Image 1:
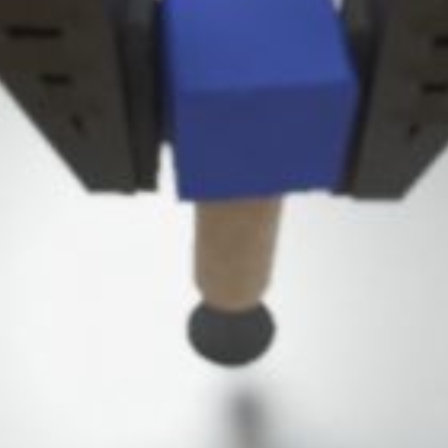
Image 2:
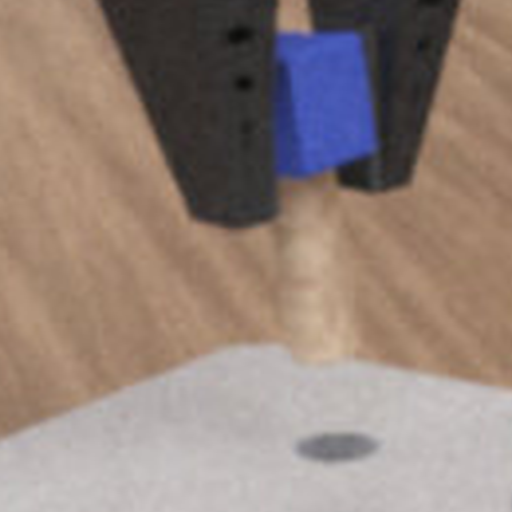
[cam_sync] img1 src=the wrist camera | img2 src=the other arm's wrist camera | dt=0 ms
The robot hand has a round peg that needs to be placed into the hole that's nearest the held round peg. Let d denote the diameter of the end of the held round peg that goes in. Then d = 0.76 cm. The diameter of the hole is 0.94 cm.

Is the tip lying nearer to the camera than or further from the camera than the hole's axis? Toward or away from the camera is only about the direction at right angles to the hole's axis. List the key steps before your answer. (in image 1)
Image 1: tip at (231, 277), hole at (230, 328)
Image 2: tip at (325, 355), hole at (337, 447)
Let g be the gap along the axis, d the offset away from image 1's camera, and s the offset to the right in image 1
s ≈ 0.1 mm
In image 1 it looks 4.6 mm out along the axis: 0.54 g + 0.84 d = 4.6
In image 2 it looks 9.7 mm out along the axis: 0.94 g - 0.25 d - 0.23 s = 9.7
Solving: g = 10.1 mm, d = -1.0 mm
Answer: Nearer
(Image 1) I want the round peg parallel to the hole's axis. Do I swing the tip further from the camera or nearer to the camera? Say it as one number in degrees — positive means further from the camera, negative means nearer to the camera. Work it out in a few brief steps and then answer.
If it were straight, the round peg would be seen about 35° from end-on
It's seen about 31° from end-on
Its rear end leans 35 - 31 = 4° nearer to the camera, so its tip points further from the camera
Answer: -4
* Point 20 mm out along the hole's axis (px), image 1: (231, 200)
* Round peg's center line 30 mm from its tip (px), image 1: (252, 55)
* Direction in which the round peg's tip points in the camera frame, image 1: [-0.07, 0.55, 0.83]
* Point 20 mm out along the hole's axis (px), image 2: (327, 267)
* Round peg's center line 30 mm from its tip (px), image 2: (283, 73)
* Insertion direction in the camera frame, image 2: [0.00, 0.91, 0.41]
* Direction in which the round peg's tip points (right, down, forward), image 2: [0.09, 0.92, 0.39]
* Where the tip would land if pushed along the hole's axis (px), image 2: (330, 445)
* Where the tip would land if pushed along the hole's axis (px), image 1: (231, 336)
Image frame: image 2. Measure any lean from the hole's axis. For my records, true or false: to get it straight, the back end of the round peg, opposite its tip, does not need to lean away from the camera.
True
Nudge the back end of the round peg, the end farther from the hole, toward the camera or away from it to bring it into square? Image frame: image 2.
Toward the camera
